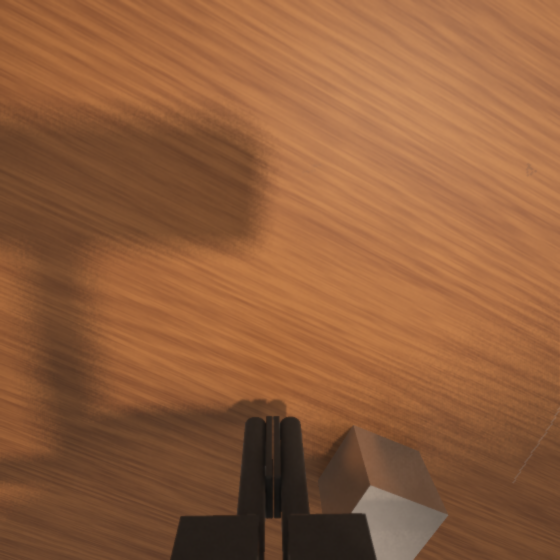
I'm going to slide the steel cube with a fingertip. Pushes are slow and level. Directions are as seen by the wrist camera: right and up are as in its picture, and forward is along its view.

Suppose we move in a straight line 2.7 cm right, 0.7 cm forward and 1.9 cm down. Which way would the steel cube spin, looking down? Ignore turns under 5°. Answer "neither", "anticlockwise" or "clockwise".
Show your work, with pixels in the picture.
The push goes from (272, 434) to (360, 486).
In the picture, it goes mostly right.
The center of mass is at (376, 495).
The push's line passes through the center of mass.
Pushing right, through the center of mass, slides it with almost no turn.
Answer: neither

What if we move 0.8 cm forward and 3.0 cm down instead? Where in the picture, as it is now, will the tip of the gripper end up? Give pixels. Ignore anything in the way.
(273, 519)

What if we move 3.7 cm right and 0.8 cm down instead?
(396, 462)

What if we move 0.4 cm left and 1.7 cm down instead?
(258, 492)

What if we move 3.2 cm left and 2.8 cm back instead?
(134, 477)

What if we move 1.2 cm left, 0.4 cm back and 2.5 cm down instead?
(231, 524)

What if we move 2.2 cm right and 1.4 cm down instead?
(347, 482)
